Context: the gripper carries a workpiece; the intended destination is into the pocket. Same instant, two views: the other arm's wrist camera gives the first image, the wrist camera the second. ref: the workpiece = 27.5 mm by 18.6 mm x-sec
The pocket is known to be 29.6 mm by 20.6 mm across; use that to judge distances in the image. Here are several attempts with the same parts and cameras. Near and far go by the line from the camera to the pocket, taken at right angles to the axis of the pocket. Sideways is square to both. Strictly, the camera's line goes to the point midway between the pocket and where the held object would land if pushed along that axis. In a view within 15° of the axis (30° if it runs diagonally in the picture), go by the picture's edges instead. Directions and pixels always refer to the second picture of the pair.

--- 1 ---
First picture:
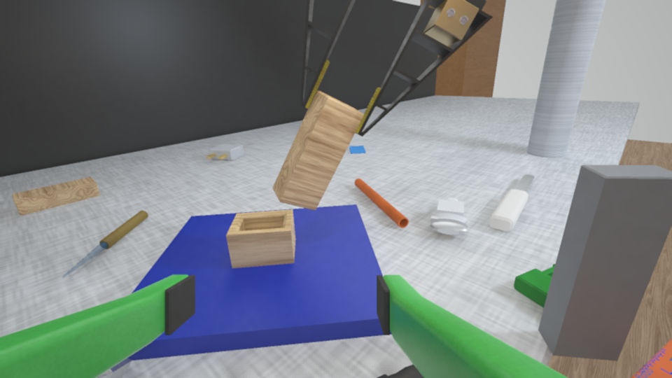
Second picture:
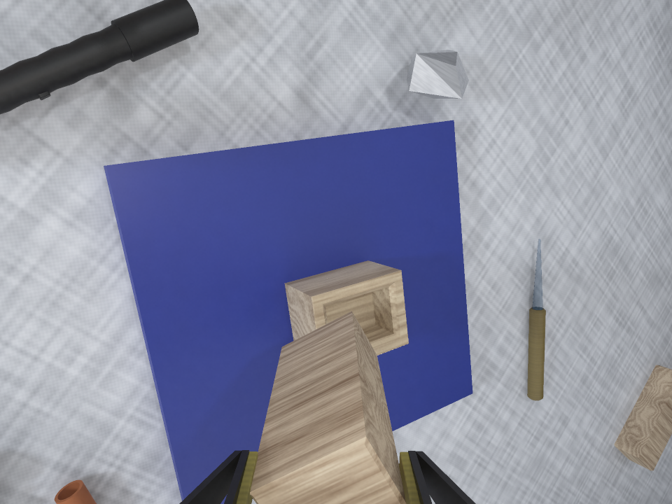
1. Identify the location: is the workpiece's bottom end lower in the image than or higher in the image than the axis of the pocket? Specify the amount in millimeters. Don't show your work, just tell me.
Lower, 15.2 mm

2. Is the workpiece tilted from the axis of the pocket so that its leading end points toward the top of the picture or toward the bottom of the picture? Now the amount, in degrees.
Up, 20 degrees

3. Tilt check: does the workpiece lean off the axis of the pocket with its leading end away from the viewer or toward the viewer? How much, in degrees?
Away, 21 degrees

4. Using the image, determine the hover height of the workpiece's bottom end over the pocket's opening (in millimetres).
14.5 mm

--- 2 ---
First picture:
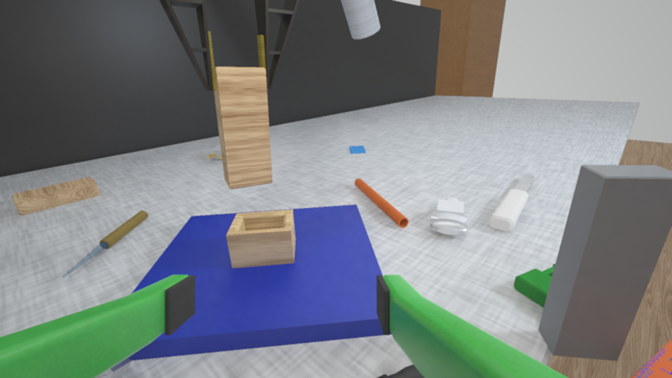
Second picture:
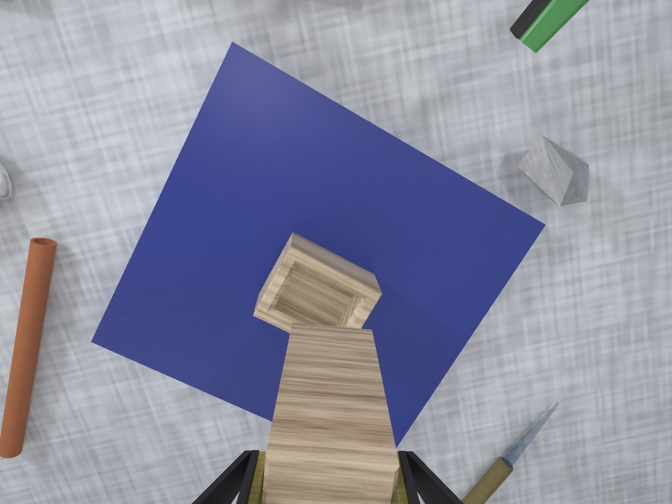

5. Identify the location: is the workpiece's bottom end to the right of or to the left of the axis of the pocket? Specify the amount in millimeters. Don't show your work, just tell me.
Right, 3.2 mm

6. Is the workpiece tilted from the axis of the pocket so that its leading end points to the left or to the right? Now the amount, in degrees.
Right, 3 degrees

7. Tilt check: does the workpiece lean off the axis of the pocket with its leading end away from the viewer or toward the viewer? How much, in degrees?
Away, 2 degrees

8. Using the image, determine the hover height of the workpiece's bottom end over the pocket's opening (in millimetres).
28.1 mm

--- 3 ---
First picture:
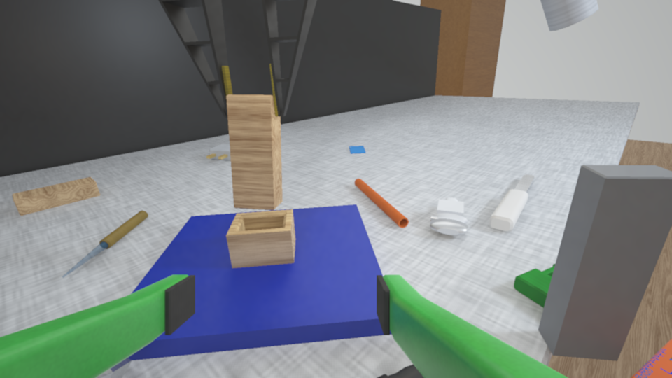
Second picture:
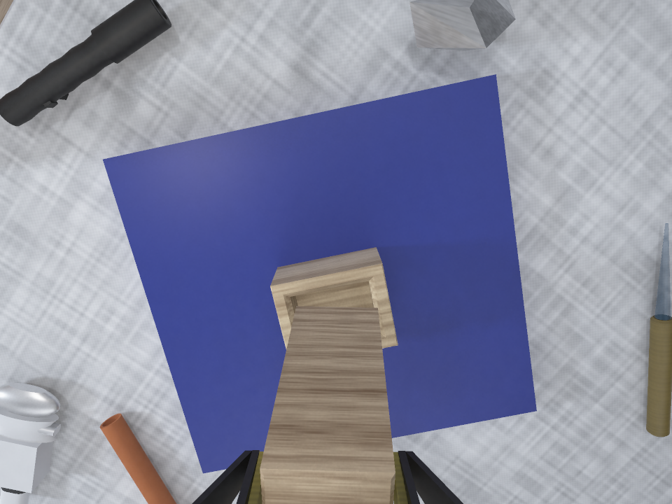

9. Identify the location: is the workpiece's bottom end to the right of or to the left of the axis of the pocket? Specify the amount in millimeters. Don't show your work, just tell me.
Right, 0.4 mm

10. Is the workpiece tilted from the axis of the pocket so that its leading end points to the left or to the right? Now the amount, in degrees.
Right, 2 degrees

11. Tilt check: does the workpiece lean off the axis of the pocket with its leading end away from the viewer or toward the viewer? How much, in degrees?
Toward, 7 degrees

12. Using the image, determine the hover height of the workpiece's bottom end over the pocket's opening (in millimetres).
11.9 mm

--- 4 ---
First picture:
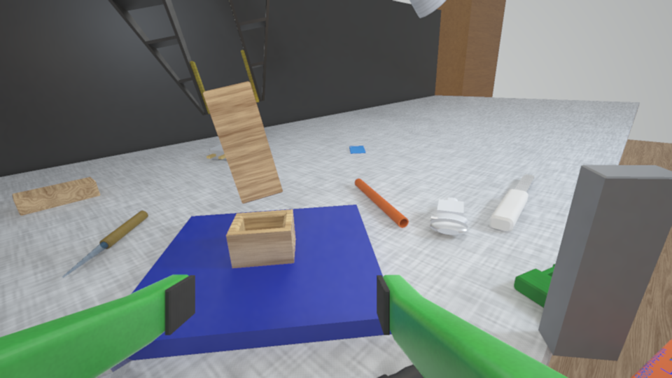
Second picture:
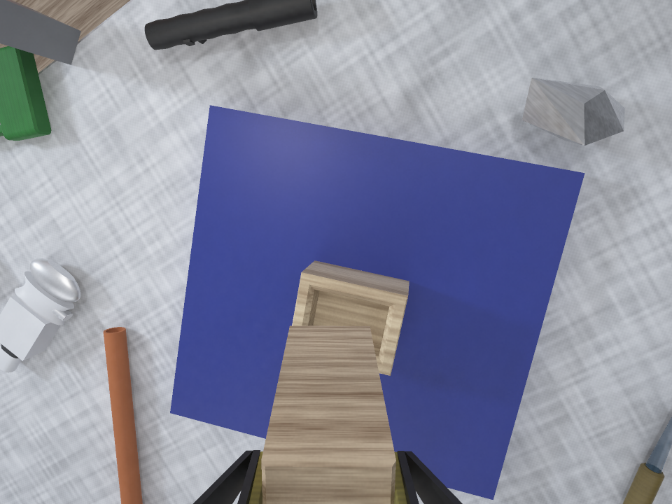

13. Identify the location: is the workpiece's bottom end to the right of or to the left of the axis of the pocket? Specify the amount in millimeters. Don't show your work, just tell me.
Left, 1.4 mm

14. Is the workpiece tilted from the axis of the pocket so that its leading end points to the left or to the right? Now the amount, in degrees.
Left, 11 degrees

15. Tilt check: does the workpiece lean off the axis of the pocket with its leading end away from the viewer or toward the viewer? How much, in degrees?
0 degrees

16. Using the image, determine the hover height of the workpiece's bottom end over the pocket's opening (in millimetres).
18.3 mm

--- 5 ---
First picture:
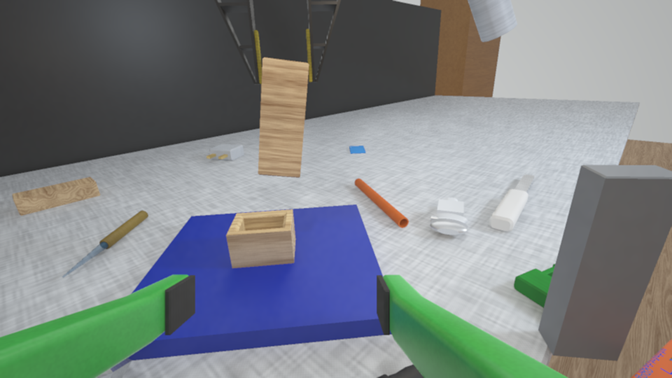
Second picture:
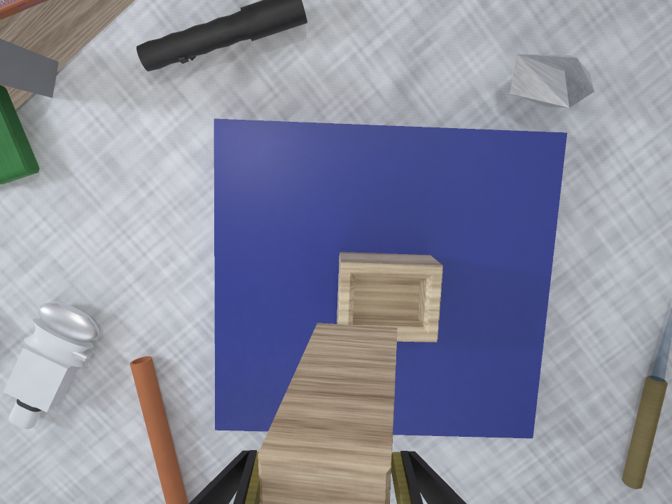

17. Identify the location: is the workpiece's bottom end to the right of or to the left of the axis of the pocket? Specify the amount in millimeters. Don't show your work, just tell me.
Left, 16.9 mm

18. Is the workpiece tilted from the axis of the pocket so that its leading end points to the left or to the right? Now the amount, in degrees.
Right, 10 degrees

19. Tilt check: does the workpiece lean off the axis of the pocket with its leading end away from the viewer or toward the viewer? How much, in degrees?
Toward, 2 degrees

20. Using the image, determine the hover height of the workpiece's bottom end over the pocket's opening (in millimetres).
31.2 mm

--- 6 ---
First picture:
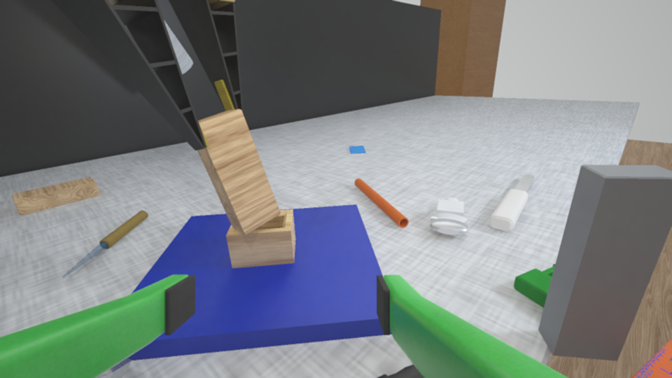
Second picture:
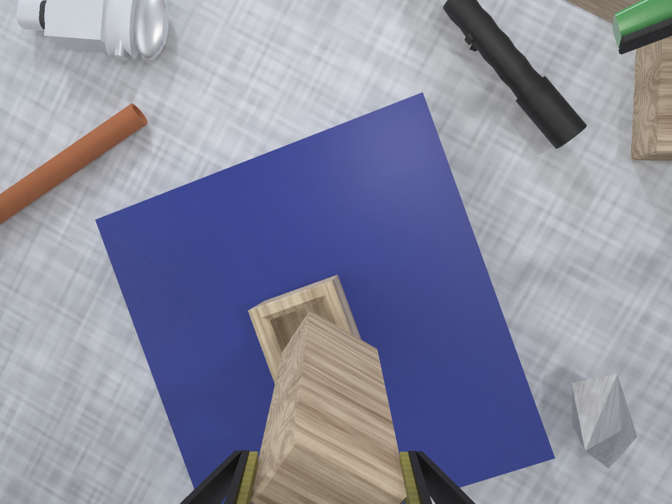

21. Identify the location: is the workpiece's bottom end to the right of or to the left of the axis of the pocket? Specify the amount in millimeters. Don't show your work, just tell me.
Right, 6.4 mm

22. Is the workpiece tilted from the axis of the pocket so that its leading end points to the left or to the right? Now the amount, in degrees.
Left, 10 degrees

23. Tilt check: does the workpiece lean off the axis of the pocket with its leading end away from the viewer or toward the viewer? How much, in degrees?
Toward, 8 degrees

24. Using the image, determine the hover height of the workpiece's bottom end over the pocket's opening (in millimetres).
3.6 mm
